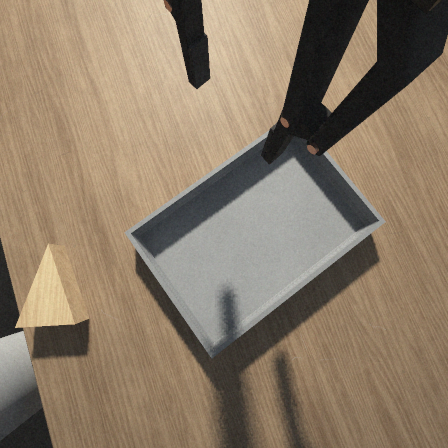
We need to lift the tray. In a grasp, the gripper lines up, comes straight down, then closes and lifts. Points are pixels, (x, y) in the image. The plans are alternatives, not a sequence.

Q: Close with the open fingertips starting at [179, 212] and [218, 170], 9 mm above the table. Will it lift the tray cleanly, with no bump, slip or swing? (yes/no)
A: no

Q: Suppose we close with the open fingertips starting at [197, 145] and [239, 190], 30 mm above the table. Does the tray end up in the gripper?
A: No

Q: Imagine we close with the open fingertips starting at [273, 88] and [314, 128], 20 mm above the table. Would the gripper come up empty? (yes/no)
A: yes

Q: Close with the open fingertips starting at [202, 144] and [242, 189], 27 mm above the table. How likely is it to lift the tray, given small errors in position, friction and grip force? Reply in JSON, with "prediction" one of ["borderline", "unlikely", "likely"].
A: {"prediction": "borderline"}
